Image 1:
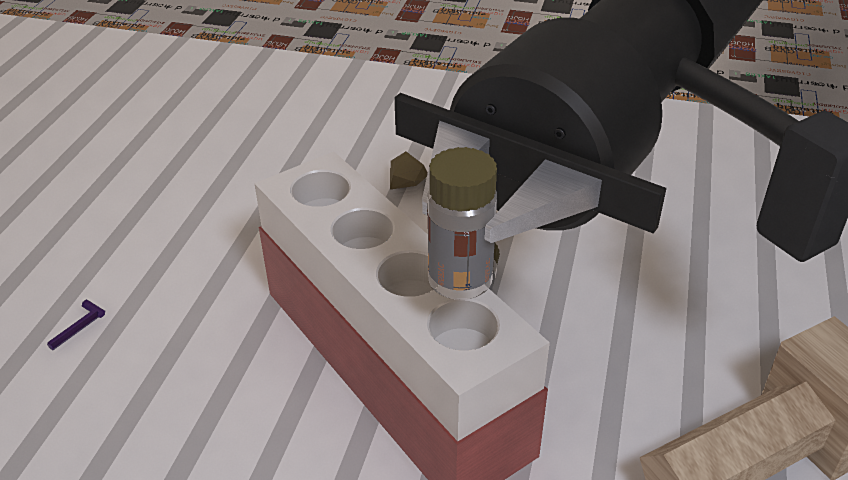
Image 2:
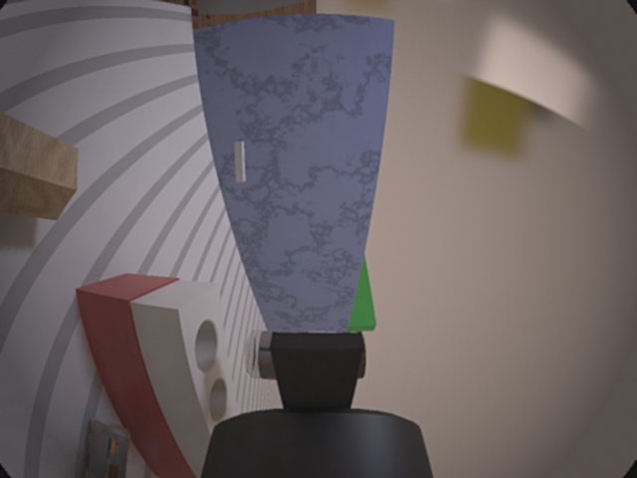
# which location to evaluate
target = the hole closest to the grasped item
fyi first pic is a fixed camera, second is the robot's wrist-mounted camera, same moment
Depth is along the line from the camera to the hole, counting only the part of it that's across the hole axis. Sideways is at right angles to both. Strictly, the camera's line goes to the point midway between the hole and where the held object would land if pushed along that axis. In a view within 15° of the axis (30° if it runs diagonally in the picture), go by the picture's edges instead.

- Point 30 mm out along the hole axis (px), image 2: x=257, y=352
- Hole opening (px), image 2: x=207, y=346
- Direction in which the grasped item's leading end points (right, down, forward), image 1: [0.01, 0.76, 0.65]
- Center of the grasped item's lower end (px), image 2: x=250, y=353
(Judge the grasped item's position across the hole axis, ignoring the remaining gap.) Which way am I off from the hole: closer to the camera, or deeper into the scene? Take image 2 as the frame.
Deeper into the scene.
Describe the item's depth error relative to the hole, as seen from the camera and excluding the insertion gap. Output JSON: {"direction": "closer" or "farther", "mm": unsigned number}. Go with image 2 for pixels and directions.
{"direction": "farther", "mm": 1.8}
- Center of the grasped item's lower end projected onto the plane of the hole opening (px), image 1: x=459, y=321
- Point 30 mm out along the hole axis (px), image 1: x=464, y=275
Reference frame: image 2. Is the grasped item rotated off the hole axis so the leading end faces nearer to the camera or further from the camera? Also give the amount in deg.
0.0 degrees
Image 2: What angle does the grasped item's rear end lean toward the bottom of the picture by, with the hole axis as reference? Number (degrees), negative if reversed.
0.0
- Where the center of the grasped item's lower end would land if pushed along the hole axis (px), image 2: x=209, y=348
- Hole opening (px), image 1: x=463, y=323
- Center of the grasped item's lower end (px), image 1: x=460, y=280
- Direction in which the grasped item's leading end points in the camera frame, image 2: [-1.00, 0.00, 0.00]
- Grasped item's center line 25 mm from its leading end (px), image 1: x=461, y=237
